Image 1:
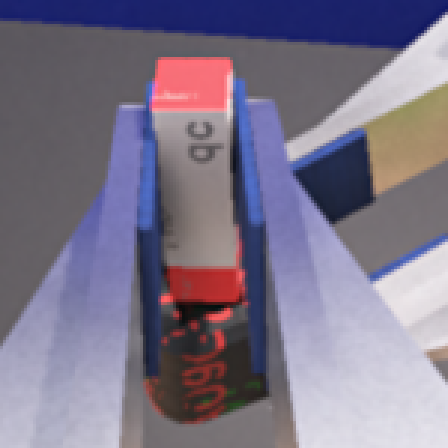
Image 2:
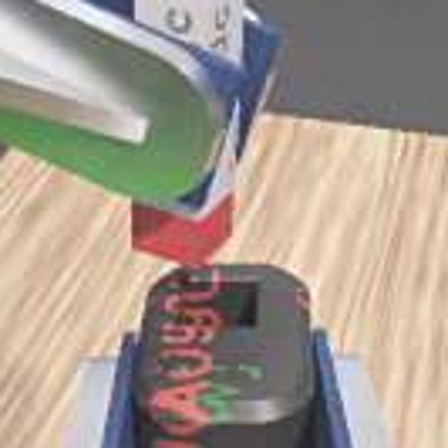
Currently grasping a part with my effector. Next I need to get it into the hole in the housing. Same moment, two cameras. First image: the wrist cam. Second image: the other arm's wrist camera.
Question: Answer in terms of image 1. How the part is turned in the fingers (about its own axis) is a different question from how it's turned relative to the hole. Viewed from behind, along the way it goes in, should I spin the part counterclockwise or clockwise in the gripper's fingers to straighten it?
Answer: counterclockwise
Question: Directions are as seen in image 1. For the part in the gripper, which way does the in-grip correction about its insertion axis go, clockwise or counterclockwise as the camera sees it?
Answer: counterclockwise
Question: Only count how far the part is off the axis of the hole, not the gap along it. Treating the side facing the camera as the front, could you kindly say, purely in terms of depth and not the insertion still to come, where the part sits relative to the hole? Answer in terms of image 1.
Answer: In front of it
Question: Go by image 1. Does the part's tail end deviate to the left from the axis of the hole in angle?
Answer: yes
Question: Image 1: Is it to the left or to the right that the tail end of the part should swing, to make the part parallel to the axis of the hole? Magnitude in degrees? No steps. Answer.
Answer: 2° right
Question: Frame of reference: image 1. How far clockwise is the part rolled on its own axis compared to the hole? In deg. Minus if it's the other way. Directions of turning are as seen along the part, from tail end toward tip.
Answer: 24
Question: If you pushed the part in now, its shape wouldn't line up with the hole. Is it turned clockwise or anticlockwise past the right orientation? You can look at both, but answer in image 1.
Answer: It's turned clockwise past it.
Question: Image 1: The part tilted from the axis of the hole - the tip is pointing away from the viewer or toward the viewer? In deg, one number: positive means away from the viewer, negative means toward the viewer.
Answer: -3
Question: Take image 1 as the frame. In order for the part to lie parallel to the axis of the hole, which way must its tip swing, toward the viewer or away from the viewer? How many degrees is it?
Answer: 3° away
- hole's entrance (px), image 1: (202, 282)
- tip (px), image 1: (206, 272)
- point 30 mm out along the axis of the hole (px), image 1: (197, 144)
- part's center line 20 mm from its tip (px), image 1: (199, 171)
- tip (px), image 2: (182, 242)
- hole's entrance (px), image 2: (217, 300)
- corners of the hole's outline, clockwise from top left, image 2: (182, 278), (256, 279), (255, 324), (175, 323)
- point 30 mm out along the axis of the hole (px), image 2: (211, 90)
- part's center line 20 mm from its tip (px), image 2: (187, 99)
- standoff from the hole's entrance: 8 mm
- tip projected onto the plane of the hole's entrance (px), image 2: (184, 297)
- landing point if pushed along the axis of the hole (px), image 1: (207, 308)
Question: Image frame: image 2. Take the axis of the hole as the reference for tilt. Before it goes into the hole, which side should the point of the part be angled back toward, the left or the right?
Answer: It should be angled back toward the right.
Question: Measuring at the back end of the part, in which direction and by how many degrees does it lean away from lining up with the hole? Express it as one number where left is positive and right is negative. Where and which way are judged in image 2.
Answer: -4°
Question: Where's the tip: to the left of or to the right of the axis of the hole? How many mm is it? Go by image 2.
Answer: 4 mm left
